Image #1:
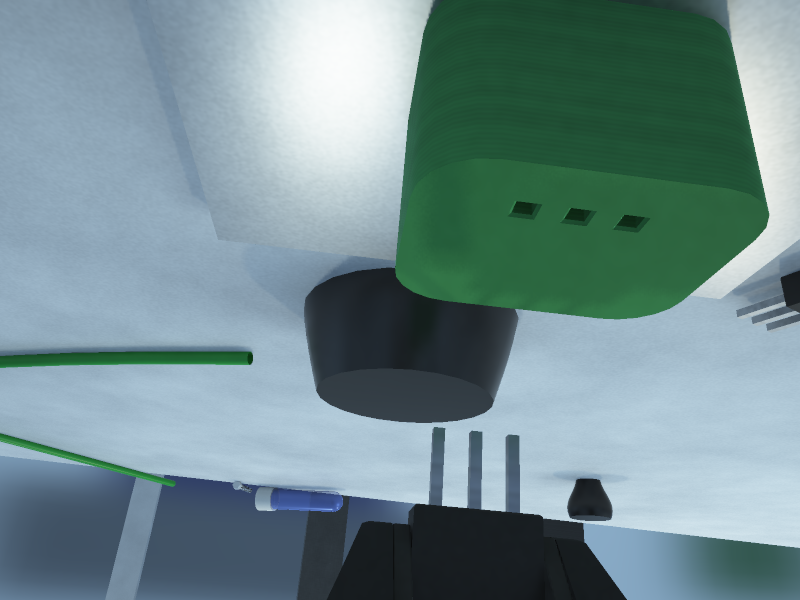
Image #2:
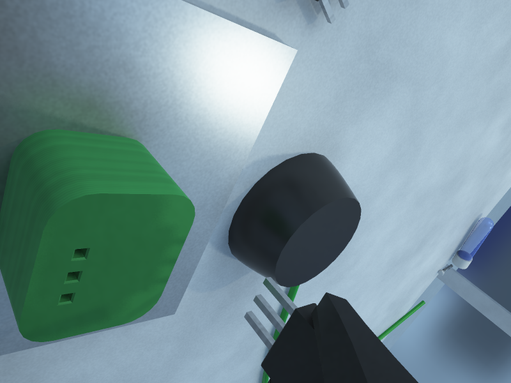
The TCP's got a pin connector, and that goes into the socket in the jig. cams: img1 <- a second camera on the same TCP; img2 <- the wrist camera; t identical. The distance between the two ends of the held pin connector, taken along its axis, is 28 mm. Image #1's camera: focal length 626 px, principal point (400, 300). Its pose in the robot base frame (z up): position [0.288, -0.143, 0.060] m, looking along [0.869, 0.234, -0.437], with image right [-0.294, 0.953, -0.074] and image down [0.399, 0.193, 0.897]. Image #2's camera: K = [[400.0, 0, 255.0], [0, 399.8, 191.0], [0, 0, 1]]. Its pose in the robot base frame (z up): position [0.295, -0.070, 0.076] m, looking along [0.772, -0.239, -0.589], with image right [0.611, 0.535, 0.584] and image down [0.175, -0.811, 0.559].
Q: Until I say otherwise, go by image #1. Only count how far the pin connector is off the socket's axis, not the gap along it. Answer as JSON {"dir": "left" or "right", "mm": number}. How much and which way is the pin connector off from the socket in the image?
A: {"dir": "left", "mm": 11.3}

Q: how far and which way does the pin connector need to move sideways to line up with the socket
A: 11.3 mm right
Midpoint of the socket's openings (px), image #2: (73, 277)
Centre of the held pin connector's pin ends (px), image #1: (475, 432)
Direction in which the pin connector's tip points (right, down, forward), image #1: [0.07, -0.90, 0.44]

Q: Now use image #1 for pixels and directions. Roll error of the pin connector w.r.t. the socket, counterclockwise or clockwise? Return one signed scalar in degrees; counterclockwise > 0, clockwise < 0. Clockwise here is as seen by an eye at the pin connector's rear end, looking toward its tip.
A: 0
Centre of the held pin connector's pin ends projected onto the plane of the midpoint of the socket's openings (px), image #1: (477, 352)
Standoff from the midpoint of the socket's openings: 11.7 mm
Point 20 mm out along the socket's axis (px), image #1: (590, 429)

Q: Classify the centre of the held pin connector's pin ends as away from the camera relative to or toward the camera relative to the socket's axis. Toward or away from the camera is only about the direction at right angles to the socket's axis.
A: Away

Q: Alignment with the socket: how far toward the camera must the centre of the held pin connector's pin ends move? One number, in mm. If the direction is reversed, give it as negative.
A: 34.1
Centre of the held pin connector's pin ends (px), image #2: (257, 297)
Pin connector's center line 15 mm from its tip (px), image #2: (301, 351)
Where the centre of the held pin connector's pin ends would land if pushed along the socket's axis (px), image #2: (227, 261)
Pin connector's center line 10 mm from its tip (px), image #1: (474, 509)
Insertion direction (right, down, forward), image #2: [-0.58, -0.56, 0.59]
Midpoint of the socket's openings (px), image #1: (578, 217)
